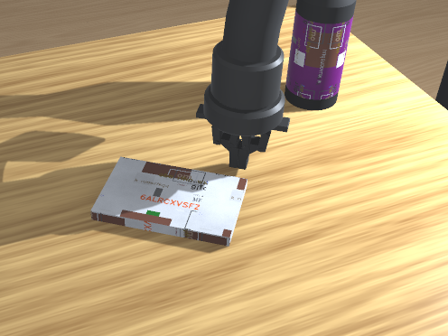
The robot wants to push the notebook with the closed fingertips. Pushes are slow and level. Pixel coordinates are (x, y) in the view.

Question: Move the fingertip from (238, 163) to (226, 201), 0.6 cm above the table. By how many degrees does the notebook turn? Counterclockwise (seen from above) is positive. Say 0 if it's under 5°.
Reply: -22
